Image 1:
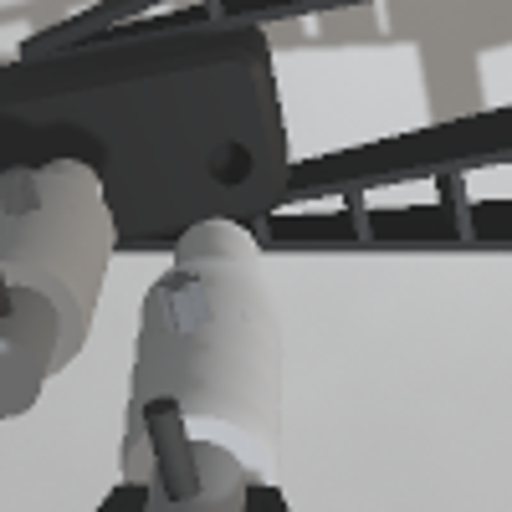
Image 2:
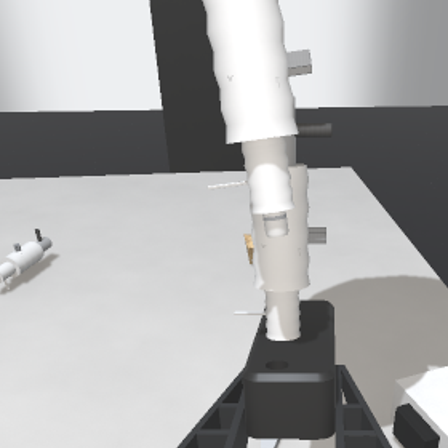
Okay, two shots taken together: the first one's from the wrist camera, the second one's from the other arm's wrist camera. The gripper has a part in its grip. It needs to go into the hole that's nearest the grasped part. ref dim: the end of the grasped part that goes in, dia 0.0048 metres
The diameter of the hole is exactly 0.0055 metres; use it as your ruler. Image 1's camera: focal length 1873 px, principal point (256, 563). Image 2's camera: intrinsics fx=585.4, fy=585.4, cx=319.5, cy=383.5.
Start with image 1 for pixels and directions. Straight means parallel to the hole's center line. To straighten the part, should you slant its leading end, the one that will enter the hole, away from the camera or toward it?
away

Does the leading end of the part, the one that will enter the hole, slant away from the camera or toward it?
toward

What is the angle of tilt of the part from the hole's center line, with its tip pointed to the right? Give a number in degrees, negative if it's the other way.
-1

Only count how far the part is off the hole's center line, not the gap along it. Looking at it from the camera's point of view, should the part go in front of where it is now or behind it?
behind

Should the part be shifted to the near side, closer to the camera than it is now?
No
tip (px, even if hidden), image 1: (218, 236)
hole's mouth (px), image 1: (229, 163)
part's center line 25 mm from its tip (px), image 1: (209, 354)
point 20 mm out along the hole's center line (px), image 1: (222, 217)
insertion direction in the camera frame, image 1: [0.03, -0.49, 0.87]
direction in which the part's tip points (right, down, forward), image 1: [0.02, -0.59, 0.80]
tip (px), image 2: (277, 235)
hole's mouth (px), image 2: (277, 365)
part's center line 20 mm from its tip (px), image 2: (261, 131)
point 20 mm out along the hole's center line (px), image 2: (274, 279)
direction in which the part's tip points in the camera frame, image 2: [0.13, 0.91, 0.39]
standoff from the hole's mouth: 29.4 mm
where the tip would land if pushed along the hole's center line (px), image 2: (281, 365)
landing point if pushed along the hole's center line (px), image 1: (230, 154)
